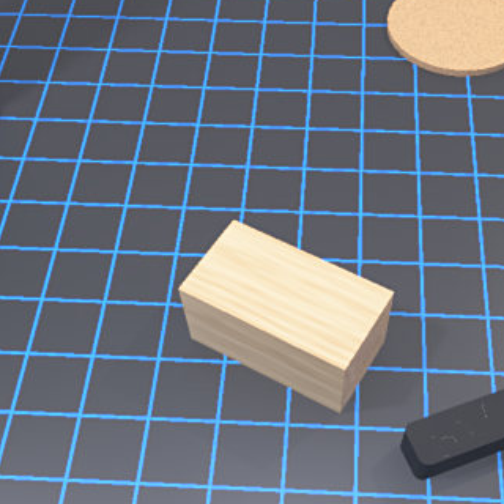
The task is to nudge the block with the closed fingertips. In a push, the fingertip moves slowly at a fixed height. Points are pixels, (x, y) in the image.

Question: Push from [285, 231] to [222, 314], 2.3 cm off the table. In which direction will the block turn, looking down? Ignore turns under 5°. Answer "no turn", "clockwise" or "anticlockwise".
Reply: anticlockwise
